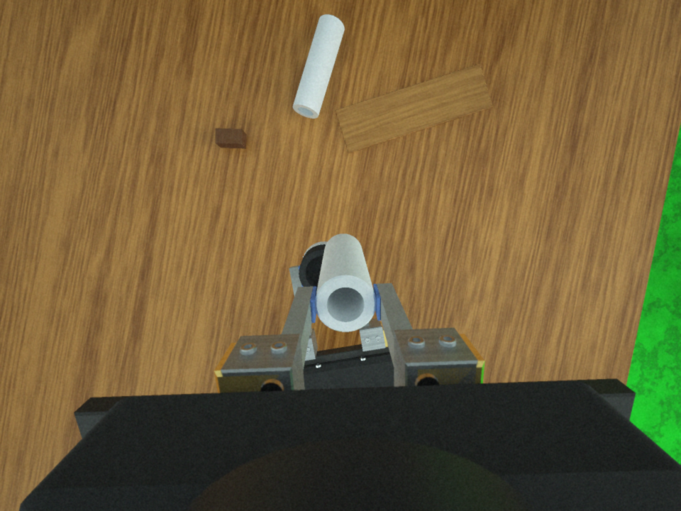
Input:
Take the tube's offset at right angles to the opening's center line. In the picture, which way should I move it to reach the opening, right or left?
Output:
left
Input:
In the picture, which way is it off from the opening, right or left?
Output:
right
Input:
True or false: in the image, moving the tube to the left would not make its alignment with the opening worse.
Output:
True
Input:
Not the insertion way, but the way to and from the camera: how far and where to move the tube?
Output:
16.8 mm farther from the camera
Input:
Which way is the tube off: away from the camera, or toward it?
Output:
toward
